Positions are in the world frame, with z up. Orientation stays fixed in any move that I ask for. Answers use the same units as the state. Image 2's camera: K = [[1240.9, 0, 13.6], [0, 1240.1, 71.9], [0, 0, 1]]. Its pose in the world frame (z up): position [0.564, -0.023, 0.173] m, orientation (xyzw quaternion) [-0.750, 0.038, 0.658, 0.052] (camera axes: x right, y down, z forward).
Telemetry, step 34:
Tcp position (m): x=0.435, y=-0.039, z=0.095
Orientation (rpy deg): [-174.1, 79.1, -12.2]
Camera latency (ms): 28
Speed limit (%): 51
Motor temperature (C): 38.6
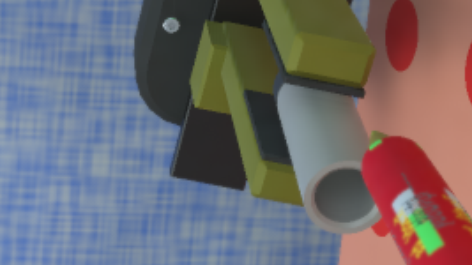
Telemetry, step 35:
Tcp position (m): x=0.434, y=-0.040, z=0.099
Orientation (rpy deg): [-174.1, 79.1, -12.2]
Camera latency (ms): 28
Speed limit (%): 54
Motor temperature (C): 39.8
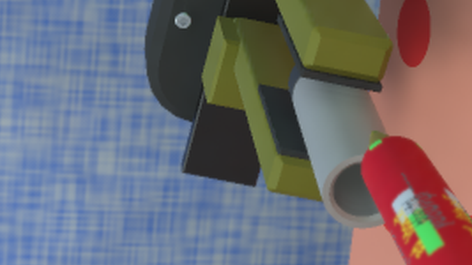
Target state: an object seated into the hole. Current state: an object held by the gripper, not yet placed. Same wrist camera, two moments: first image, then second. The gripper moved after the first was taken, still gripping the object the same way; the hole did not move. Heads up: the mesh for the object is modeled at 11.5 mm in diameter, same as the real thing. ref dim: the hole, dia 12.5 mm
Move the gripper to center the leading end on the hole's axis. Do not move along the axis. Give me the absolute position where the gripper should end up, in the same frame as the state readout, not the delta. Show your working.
Now at x=0.434, y=-0.040, z=0.099
Move by x=-0.007, y=-0.012, z=-0.001
x: 0.434 - 0.007 = 0.427
y: -0.040 - 0.012 = -0.052
z: 0.099 - 0.001 = 0.098
So: x=0.427, y=-0.052, z=0.098
